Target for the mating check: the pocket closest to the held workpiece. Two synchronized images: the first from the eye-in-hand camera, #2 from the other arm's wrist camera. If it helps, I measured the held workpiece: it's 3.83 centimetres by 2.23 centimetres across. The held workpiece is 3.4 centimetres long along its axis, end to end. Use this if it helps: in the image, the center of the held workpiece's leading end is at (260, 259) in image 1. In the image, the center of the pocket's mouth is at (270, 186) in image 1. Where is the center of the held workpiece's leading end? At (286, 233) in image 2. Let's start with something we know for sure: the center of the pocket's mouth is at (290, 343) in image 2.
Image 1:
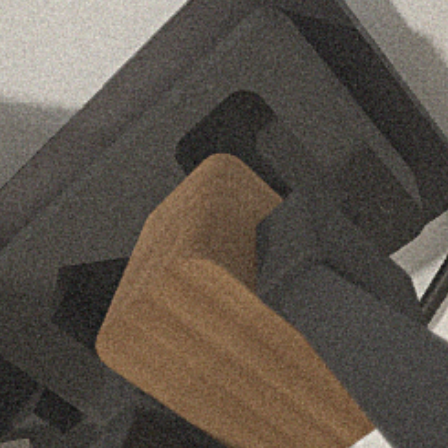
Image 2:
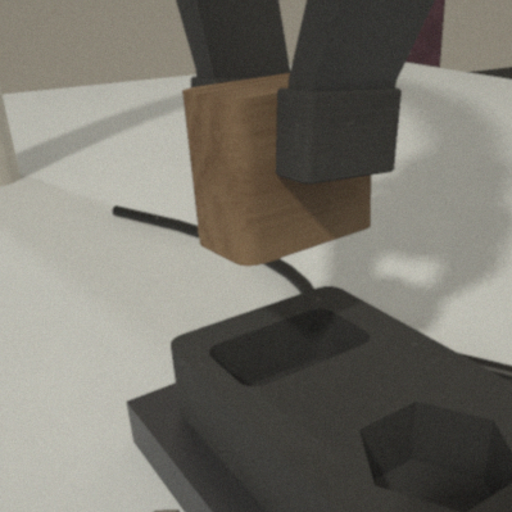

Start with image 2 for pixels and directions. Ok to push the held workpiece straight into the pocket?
Not yet. Twist the held workpiece 3° clockwise, as seen from its back end. Then guide it straight in.
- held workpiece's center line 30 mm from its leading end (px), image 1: (249, 365)
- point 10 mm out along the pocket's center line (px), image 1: (267, 207)
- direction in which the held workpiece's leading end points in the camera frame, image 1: [-0.03, -0.58, 0.82]
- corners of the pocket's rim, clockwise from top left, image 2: (202, 349), (323, 305), (377, 338), (249, 391)
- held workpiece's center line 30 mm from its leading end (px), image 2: (280, 101)
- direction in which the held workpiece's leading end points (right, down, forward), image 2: [0.05, 0.89, 0.45]
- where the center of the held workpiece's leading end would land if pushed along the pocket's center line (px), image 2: (290, 343)
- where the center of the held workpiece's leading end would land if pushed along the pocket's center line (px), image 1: (270, 186)
